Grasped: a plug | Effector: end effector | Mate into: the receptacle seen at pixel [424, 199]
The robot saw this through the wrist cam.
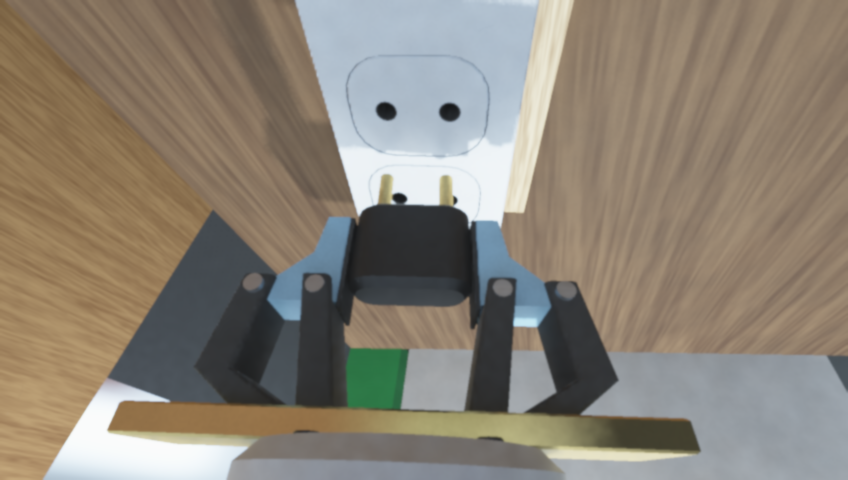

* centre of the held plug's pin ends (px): (416, 177)
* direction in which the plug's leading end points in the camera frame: [0.03, -0.83, 0.56]
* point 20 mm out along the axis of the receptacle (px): (418, 241)
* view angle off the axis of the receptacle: 46°
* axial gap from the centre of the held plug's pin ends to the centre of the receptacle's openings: 7.9 mm
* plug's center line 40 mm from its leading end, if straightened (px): (397, 283)
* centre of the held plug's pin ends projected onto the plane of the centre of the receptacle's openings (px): (419, 161)

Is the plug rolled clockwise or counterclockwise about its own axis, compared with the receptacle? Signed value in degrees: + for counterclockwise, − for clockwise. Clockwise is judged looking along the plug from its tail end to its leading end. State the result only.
-3

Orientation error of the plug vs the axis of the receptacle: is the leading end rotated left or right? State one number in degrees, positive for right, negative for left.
-5

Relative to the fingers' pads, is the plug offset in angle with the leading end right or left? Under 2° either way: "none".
none

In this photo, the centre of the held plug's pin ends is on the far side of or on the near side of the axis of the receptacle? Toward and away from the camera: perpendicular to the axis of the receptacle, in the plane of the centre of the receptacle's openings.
near side

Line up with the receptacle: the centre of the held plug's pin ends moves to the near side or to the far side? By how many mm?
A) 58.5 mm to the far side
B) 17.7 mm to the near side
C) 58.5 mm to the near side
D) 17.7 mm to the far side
D

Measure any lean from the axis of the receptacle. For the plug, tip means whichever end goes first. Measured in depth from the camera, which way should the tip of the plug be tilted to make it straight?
Away from the camera

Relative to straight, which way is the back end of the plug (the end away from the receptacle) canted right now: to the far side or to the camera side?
Far side

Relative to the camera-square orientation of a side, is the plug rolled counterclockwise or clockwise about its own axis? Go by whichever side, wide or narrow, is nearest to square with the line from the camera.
counterclockwise
